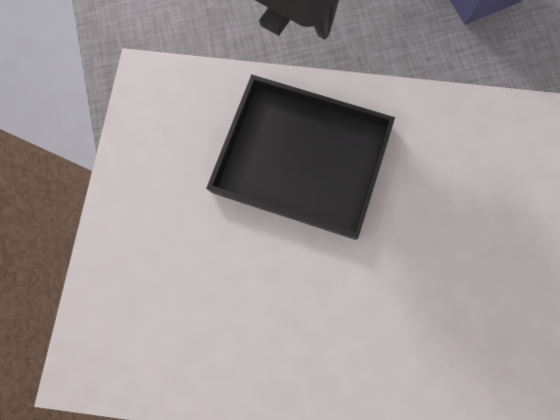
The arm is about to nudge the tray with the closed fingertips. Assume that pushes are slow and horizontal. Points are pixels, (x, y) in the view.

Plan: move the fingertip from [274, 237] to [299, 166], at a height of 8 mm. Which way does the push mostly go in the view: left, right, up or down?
up

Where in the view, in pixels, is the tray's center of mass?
[302, 157]

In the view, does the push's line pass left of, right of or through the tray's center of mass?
Through it

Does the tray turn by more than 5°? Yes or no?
No
